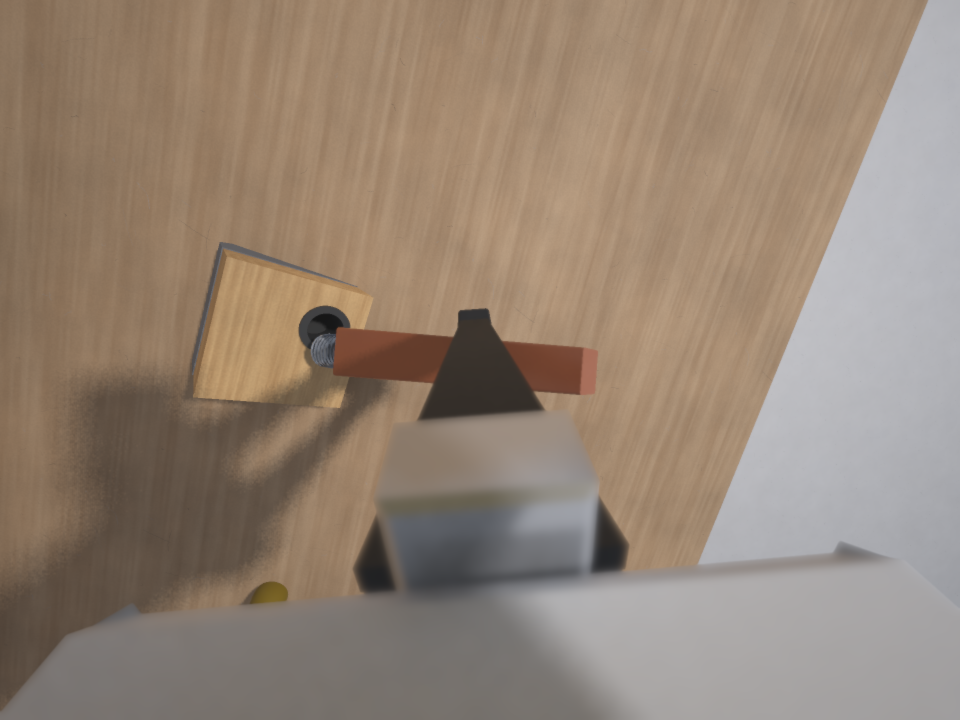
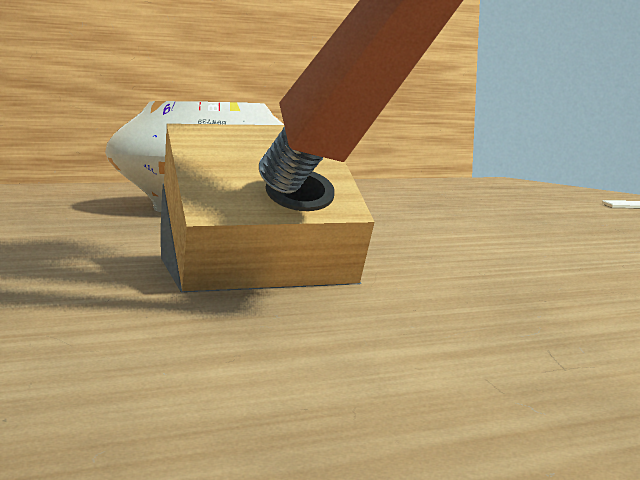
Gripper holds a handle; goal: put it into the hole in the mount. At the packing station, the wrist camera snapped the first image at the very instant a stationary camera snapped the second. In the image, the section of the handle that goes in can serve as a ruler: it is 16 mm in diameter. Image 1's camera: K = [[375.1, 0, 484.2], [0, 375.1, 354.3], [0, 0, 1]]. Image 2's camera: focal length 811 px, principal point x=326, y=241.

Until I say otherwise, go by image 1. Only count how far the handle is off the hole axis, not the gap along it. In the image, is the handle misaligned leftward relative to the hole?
Yes

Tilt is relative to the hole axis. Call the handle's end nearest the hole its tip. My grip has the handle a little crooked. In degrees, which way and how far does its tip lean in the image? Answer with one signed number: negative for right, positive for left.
21.6°

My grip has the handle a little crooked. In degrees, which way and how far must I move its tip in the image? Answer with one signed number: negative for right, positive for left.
-21.6°

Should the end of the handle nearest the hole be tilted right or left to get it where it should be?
right

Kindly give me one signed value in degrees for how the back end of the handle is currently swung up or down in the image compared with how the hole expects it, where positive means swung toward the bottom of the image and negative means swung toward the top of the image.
-10.3°

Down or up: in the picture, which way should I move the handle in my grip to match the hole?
up

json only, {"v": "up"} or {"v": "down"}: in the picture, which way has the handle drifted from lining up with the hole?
{"v": "down"}

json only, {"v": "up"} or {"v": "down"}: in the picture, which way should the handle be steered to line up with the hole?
{"v": "up"}
